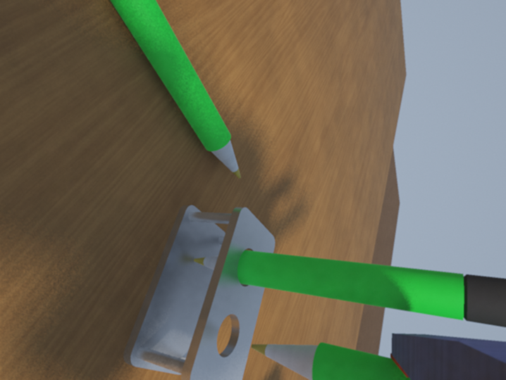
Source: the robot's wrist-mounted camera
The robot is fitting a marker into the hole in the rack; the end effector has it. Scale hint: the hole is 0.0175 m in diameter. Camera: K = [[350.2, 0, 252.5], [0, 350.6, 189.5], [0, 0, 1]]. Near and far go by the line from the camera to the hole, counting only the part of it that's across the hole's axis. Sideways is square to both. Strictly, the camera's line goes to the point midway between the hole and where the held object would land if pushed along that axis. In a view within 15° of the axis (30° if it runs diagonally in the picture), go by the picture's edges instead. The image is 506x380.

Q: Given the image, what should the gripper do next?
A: Shift the marker 1.8 mm toward the top of the picture and 4.8 mm nearer to the camera. Then guide it straight in.
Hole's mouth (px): (228, 335)
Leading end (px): (252, 346)
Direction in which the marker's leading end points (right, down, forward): [-0.87, -0.01, 0.49]
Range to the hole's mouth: 16.2 cm
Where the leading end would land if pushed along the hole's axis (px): (233, 341)
